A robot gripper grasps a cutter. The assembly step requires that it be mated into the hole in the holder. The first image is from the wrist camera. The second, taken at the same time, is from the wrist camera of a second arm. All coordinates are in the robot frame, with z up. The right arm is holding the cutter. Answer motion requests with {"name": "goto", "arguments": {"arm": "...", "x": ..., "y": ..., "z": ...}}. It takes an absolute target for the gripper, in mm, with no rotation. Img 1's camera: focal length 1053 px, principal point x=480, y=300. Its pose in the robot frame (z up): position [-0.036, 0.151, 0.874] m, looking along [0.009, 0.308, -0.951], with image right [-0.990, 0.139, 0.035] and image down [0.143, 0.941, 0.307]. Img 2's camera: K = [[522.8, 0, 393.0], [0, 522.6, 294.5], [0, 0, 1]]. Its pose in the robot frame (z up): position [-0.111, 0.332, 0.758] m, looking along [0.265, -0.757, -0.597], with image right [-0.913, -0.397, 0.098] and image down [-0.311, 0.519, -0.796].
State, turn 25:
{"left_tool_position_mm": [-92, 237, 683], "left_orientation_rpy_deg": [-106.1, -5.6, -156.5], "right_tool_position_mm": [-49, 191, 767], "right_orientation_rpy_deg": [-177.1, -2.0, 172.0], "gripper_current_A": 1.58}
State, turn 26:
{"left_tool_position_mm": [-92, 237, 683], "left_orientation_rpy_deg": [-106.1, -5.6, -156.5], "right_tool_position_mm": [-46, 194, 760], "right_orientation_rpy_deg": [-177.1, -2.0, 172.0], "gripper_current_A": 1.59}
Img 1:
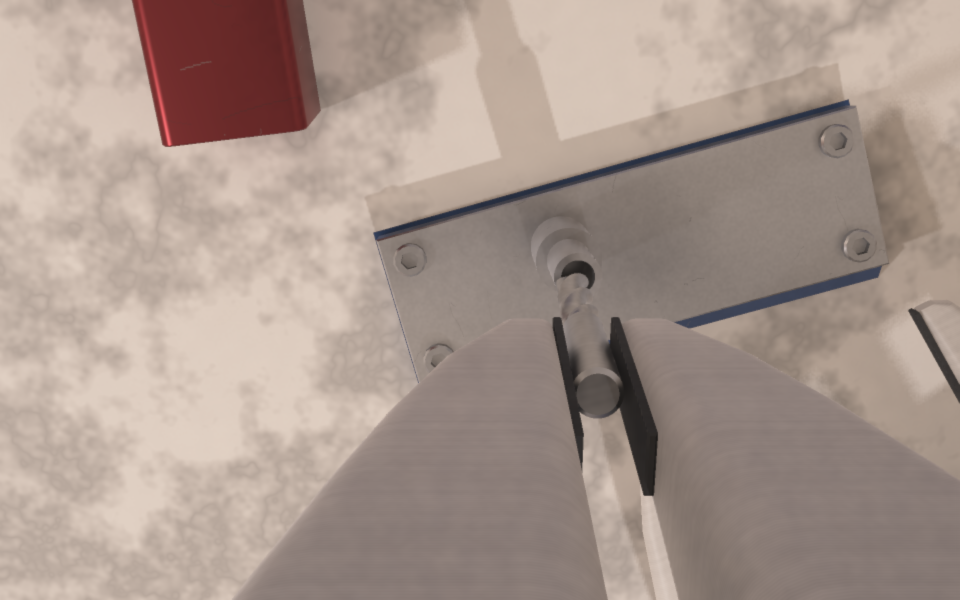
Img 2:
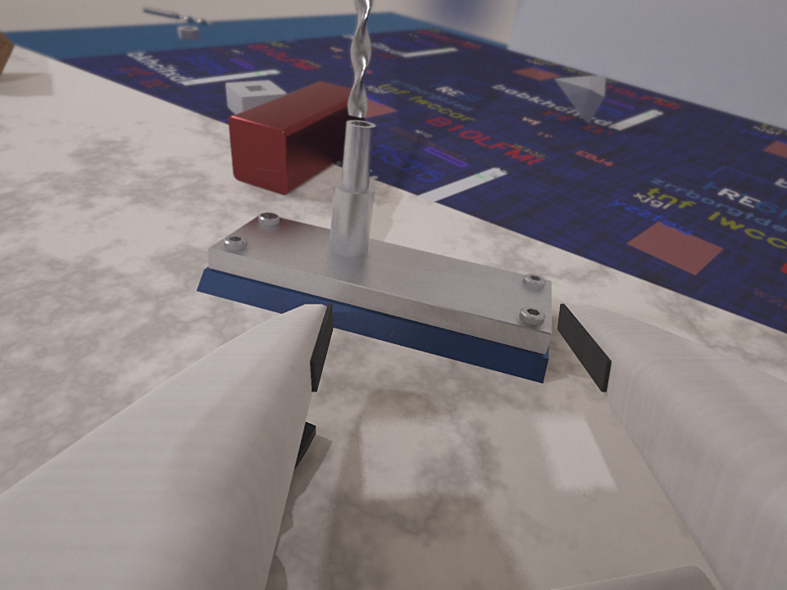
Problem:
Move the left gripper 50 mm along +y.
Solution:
{"name": "goto", "arguments": {"arm": "left", "x": -92, "y": 287, "z": 683}}

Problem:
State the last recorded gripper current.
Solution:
1.59 A

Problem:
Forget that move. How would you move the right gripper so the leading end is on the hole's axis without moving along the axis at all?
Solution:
{"name": "goto", "arguments": {"arm": "right", "x": -47, "y": 193, "z": 760}}
